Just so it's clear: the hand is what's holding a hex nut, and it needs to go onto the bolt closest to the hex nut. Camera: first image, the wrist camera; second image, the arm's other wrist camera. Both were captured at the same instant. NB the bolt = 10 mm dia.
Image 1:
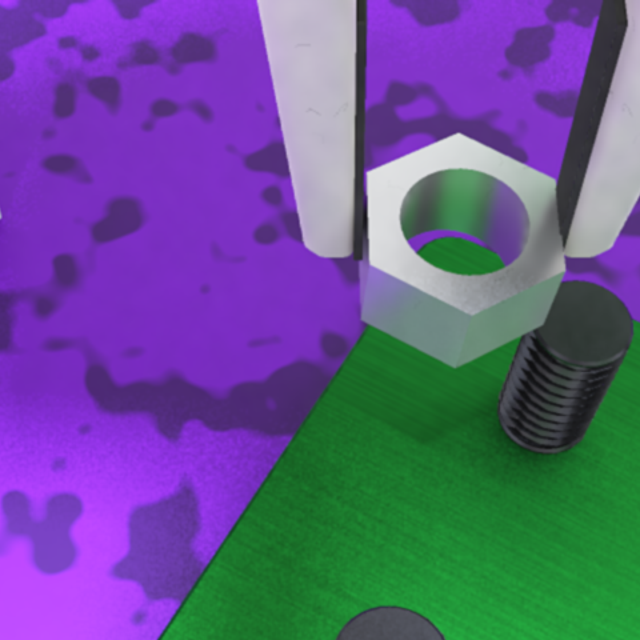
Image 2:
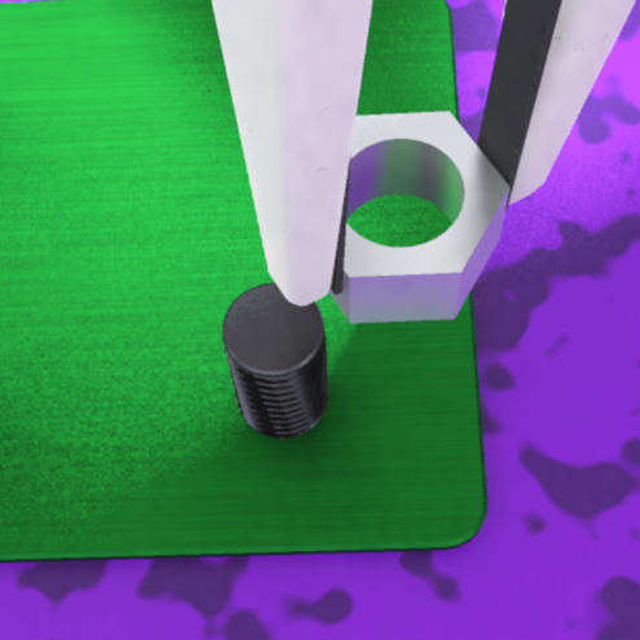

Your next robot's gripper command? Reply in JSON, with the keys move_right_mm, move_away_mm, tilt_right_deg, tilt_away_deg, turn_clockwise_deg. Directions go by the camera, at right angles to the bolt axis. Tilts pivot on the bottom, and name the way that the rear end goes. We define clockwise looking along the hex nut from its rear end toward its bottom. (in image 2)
{"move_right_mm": -11.8, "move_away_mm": -5.8, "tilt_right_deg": 1, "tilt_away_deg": -2, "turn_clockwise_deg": 0}
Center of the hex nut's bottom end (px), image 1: (449, 280)
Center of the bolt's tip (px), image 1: (583, 320)
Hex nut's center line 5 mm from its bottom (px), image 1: (458, 246)
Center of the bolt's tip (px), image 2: (272, 327)
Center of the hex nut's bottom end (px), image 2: (398, 244)
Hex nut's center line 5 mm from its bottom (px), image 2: (399, 214)
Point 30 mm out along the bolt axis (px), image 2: (246, 138)
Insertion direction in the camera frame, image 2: [0.04, 0.33, 0.94]
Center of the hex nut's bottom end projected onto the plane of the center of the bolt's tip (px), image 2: (396, 267)
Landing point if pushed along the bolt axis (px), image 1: (441, 308)
